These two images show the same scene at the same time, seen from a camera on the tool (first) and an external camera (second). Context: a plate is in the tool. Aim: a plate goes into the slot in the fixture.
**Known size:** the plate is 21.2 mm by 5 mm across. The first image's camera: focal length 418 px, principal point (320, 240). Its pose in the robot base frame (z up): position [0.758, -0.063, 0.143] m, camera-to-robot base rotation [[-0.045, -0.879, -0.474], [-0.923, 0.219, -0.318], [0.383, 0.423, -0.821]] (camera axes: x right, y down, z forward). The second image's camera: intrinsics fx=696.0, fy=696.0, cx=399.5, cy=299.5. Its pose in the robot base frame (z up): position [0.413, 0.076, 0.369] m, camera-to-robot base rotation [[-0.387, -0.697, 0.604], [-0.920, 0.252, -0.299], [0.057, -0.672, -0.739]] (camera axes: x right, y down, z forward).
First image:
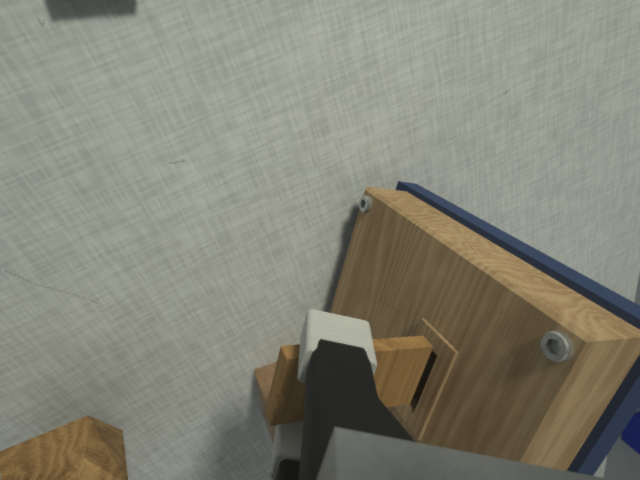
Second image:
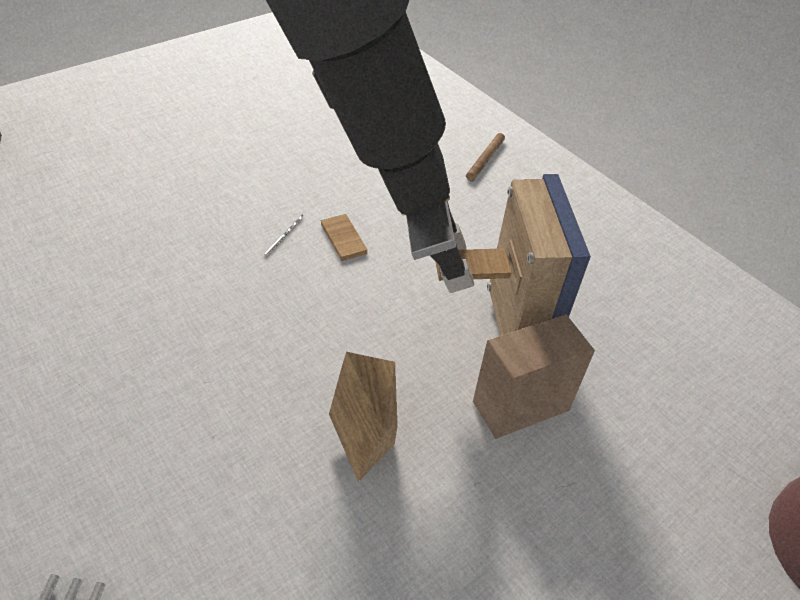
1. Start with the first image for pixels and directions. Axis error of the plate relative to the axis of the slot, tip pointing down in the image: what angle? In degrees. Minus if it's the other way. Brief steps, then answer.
Tip at (416, 370)
30 mm back along its center line: (326, 380)
If it were straight, that would be at (327, 379)
The difference has a component of 0.9 px down in the image
At about 3.99 px/mm, that's 0.9 / 3.99 = 0.2 mm
Its back end leans asin(0.2 / 30) = 0° that way
Final answer: 0
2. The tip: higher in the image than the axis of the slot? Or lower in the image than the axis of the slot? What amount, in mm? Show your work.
Tip at (416, 370), slot at (419, 378)
Gap along the axis ≈ 2.4 mm
Pushed straight in, it lands at (423, 369)
Its miss has a component of 8.9 px up in the image
Scale that way ≈ 3.53 px/mm
Offset = 8.9 / 3.53 = 2.5 mm
Final answer: 2.5 mm higher
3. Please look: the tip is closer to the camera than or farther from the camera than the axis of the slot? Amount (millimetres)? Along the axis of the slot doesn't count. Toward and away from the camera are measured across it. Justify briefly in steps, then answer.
The first image: tip at (416, 370), slot at (419, 378)
The second image: tip at (507, 263), slot at (512, 267)
Let g be the gap along the axis, d the offset away from the first image's camera, and s the offset downward in the first image
s ≈ -2.5 mm
In the first image it looks 0.3 mm out along the axis: 0.78 g + 0.63 d + 0.01 s = 0.3
In the second image it looks -2.6 mm across the axis (down is positive): 1.0 d + 0.01 s = -2.6
Solving: g = 2.5 mm, d = -2.6 mm
Final answer: 2.6 mm closer
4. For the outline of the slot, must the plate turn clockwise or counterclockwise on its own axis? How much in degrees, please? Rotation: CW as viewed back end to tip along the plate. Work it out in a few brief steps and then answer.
Across its tip, its midline runs from (412, 364) to (421, 376)
Matched to the slot, that would run from (412, 364) to (421, 375)
So it's rolled about 1° clockwise
Final answer: 1° counterclockwise
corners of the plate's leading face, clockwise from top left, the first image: (423, 335), (433, 346), (410, 403), (401, 391)
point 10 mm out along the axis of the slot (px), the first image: (392, 382)
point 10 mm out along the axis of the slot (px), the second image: (496, 267)
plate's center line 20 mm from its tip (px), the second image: (475, 264)
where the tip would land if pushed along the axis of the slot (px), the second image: (511, 262)
